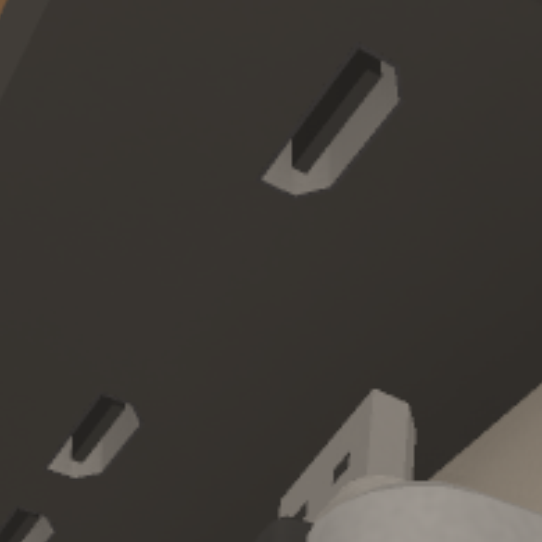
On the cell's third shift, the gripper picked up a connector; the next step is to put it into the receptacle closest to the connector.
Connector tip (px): (352, 456)
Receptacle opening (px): (335, 131)
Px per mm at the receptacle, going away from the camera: 10.3
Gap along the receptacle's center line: 31 mm
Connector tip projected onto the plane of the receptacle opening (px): (344, 136)

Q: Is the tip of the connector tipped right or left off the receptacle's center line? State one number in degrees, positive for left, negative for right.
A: -5

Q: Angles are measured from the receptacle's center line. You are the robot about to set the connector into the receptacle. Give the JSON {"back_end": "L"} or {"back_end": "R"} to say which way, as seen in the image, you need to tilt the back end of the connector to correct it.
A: {"back_end": "R"}

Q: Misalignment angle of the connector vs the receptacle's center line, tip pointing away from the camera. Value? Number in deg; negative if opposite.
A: 4

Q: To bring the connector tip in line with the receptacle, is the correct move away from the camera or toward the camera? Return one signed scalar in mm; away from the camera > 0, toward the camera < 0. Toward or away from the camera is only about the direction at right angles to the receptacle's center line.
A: 0

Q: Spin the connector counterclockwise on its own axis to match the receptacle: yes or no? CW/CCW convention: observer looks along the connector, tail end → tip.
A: No

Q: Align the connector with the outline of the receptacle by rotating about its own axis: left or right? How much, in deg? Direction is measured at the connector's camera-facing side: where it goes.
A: Right, 4 degrees
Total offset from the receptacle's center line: 1 mm
